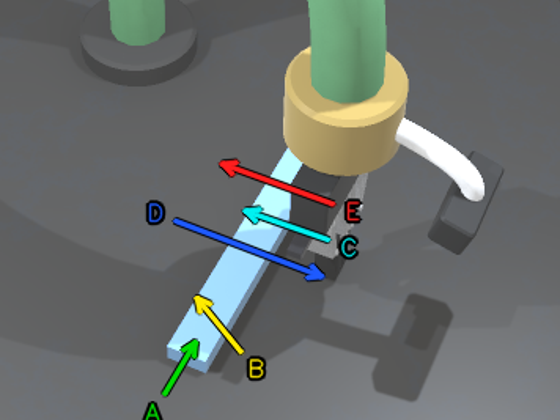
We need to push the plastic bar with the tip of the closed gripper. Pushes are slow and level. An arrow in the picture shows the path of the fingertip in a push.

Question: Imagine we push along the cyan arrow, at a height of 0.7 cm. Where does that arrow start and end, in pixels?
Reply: From [328, 239] to [245, 211]

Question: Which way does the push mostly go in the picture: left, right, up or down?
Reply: left

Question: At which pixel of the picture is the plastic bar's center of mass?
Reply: [256, 241]

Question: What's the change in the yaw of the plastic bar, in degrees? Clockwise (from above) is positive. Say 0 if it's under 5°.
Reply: -21
